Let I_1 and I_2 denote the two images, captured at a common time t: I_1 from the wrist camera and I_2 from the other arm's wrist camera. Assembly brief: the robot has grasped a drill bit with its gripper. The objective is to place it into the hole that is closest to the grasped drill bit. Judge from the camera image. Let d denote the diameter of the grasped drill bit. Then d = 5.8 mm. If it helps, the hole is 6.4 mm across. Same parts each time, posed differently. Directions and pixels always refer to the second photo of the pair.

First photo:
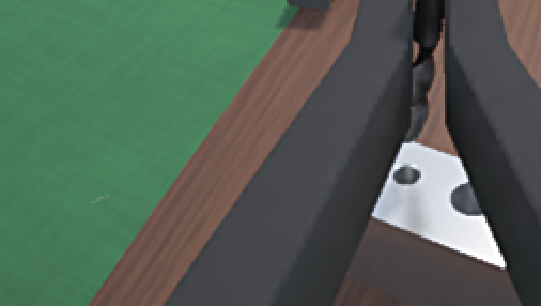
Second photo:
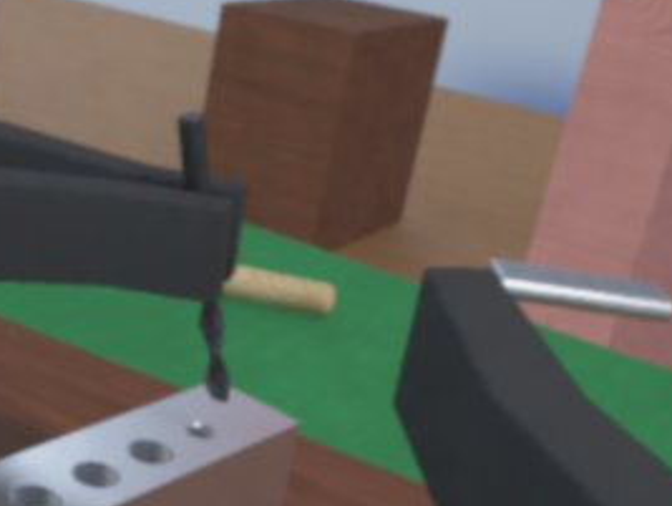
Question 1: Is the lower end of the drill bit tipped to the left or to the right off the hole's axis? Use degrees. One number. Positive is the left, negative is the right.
-14.5
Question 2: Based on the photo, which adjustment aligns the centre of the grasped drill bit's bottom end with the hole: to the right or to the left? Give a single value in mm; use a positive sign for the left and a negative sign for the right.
2.8
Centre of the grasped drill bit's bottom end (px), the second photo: (218, 397)
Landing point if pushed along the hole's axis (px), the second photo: (211, 437)
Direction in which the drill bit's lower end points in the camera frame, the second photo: [0.15, 0.92, 0.37]
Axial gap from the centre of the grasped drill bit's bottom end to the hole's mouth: 10.3 mm

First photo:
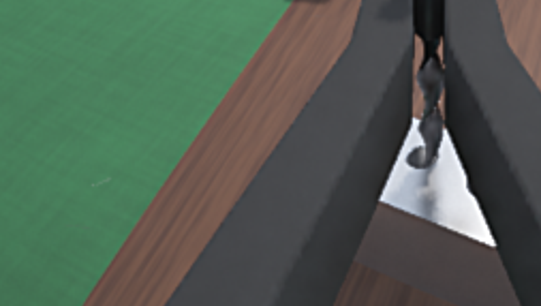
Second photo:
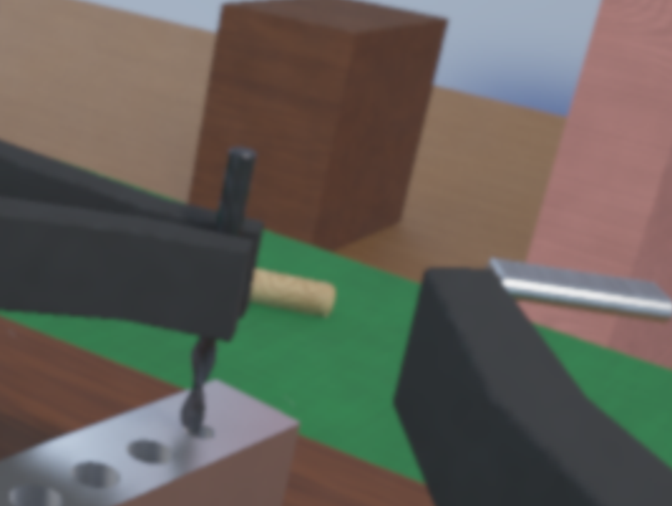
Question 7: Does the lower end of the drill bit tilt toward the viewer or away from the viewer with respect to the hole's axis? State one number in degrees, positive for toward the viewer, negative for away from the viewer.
0.5
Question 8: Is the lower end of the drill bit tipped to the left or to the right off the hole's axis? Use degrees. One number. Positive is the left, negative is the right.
0.5
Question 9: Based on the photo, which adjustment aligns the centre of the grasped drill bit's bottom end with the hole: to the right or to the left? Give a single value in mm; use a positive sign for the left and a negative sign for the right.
-2.5
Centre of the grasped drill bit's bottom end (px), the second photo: (189, 427)
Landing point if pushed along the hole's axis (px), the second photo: (188, 433)
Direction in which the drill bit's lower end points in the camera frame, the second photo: [-0.12, 0.92, 0.37]
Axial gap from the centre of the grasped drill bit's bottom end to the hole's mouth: 1.6 mm

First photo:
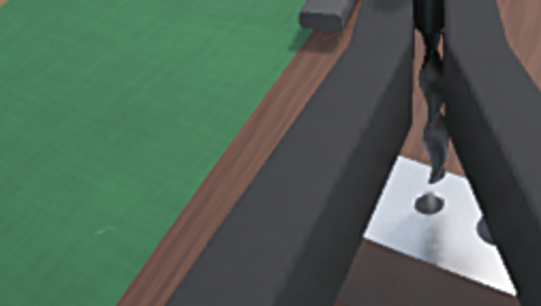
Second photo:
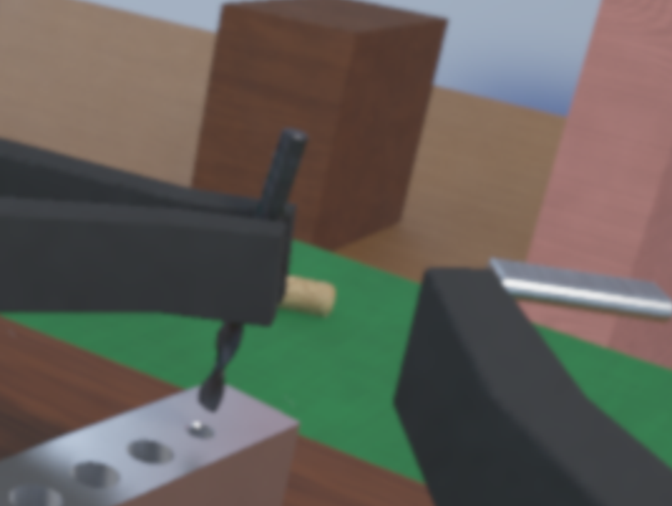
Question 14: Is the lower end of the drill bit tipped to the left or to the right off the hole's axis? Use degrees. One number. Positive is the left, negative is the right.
6.5
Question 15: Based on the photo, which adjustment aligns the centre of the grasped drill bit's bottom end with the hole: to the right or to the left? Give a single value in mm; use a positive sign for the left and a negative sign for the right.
0.4
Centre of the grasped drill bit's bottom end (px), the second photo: (206, 406)
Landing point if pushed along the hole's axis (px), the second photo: (201, 435)
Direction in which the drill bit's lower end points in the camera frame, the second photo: [-0.22, 0.90, 0.38]
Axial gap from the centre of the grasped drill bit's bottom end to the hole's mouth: 7.5 mm

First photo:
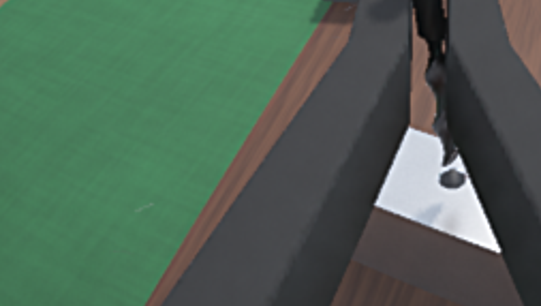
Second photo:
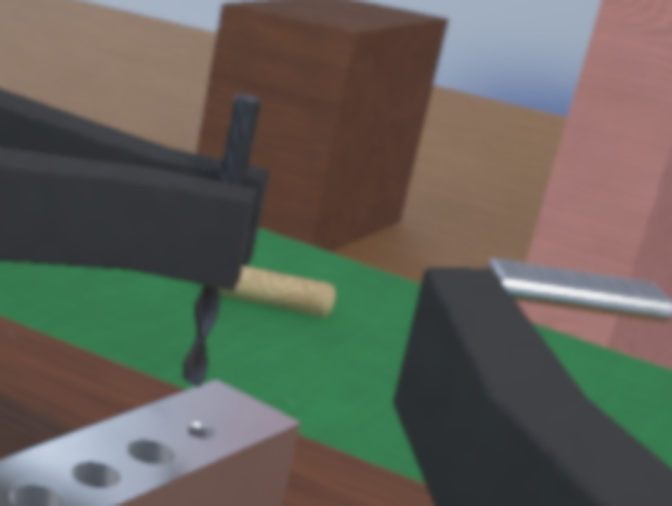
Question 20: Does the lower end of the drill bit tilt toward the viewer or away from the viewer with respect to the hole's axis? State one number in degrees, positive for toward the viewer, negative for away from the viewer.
4.1
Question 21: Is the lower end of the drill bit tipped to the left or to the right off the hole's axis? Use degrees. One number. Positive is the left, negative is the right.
0.8
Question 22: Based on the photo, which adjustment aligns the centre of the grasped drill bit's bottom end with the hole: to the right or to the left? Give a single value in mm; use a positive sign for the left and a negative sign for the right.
-3.9
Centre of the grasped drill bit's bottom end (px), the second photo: (192, 382)
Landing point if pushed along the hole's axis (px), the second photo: (184, 426)
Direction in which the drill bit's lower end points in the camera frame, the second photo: [-0.14, 0.94, 0.31]
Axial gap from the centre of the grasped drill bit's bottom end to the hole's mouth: 11.6 mm

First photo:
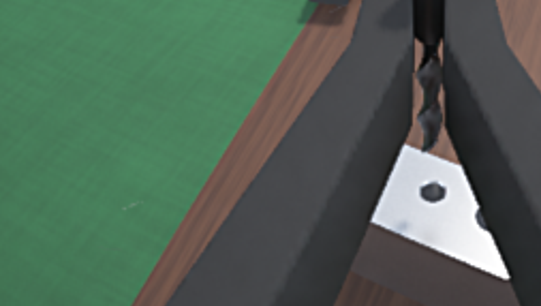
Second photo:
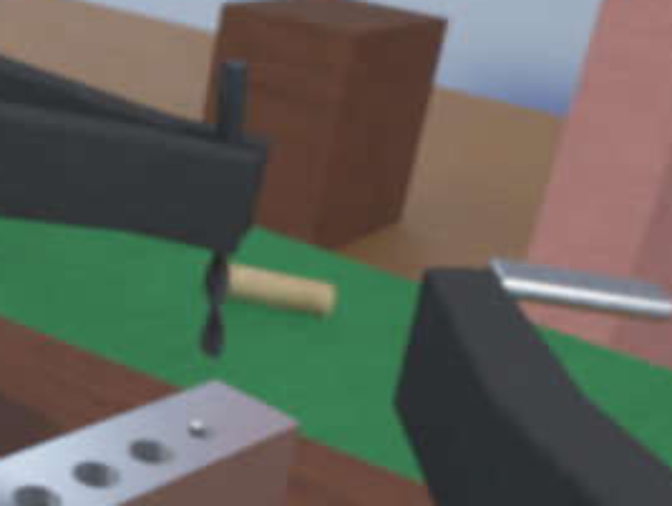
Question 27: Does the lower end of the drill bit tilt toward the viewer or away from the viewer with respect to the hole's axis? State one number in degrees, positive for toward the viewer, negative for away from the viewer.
1.1
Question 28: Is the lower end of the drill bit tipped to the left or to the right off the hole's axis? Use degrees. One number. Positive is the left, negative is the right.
-5.4
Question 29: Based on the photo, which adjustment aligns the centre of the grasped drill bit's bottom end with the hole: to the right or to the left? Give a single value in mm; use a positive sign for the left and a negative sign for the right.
-0.8
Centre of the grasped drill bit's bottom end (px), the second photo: (210, 354)
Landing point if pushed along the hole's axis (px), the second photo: (197, 428)
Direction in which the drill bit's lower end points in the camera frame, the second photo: [-0.02, 0.94, 0.34]
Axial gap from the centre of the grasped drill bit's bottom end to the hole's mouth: 19.2 mm

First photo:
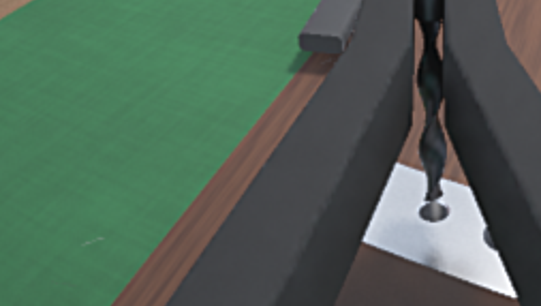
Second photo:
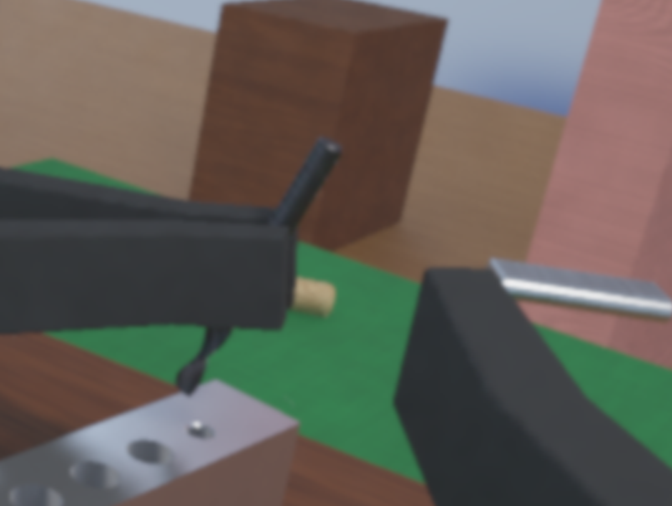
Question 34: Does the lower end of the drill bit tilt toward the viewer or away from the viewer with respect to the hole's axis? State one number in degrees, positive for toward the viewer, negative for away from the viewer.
-1.0
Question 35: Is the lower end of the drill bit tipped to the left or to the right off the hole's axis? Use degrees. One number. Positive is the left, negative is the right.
18.9
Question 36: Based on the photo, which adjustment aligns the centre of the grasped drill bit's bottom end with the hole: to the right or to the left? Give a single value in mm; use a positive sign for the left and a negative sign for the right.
-5.7
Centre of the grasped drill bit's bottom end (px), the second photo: (182, 389)
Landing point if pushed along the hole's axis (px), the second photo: (176, 424)
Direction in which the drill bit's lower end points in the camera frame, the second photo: [-0.42, 0.81, 0.42]
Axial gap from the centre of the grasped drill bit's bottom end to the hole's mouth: 9.3 mm
